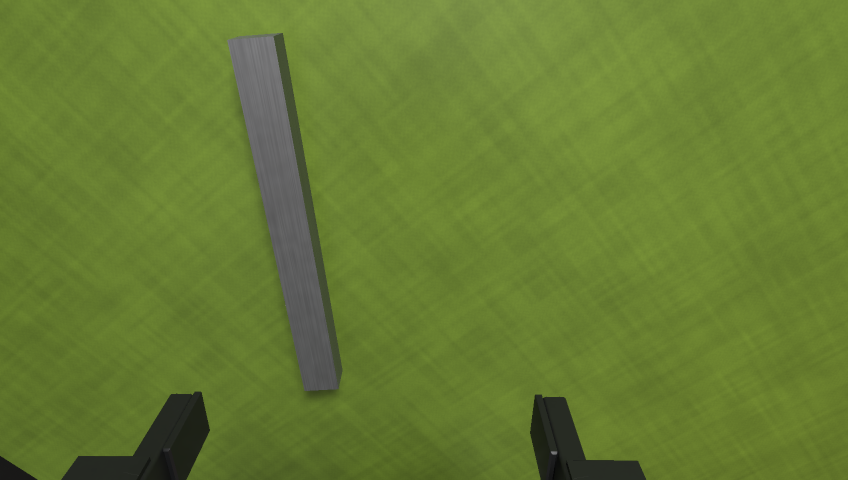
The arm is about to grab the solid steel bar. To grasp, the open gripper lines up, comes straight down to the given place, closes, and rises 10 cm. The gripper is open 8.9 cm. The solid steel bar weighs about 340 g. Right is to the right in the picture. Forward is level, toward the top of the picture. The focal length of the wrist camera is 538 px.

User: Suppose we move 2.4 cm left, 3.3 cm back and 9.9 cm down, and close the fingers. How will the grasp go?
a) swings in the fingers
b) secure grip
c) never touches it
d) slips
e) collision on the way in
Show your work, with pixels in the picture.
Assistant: Open fingertips: (245, 312) and (436, 313)
Their height above the table: 1.7 cm
Way in: clear.
Between the pads: nothing. They close 0.2 cm short of it.
Answer: c
